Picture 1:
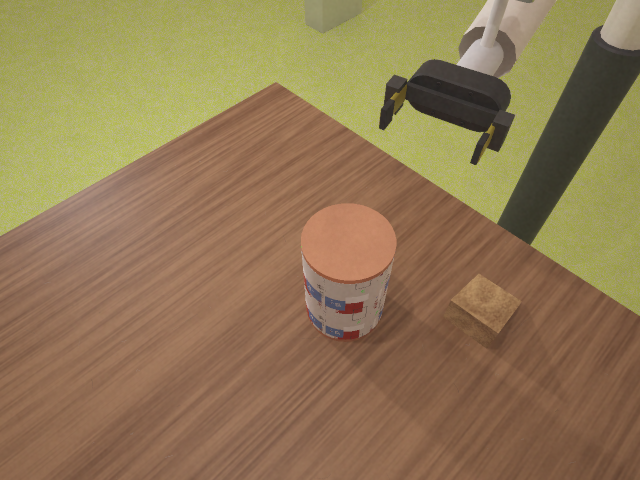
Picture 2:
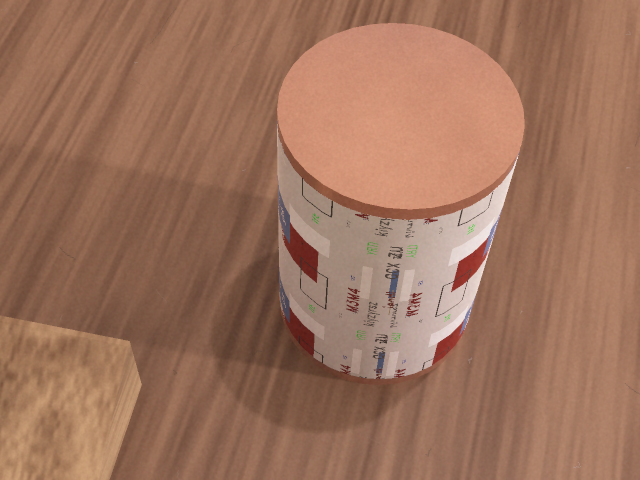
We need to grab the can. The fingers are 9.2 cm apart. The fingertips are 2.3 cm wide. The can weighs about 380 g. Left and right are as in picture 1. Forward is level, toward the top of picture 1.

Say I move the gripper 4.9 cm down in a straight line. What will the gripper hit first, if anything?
Nothing
